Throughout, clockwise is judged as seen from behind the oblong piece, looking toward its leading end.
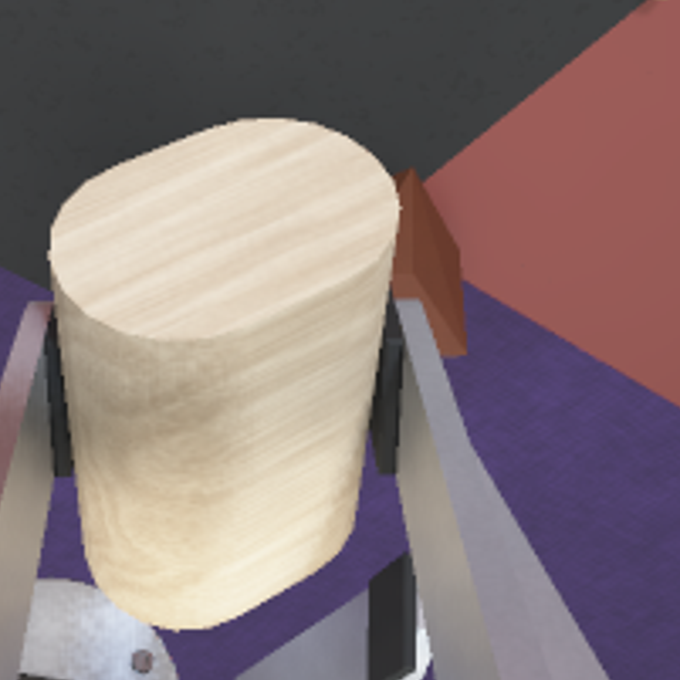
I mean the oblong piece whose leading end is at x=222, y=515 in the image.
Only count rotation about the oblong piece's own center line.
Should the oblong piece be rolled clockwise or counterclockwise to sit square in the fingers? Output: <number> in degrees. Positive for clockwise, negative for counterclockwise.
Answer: 32
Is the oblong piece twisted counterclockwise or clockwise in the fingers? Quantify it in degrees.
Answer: Counterclockwise, 32 degrees
